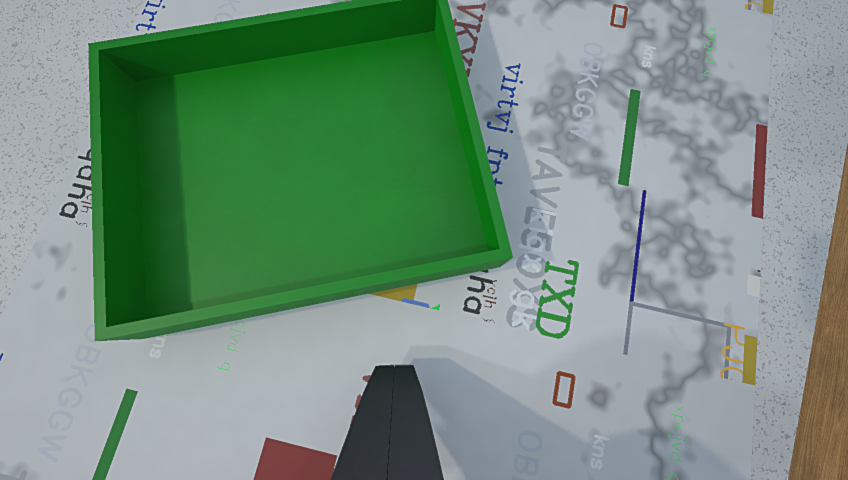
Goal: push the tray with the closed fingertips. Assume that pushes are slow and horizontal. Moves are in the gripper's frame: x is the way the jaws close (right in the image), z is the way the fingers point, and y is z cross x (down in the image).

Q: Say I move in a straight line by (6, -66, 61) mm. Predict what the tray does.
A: It slides, and turns counterclockwise by about 25° (seen from above).
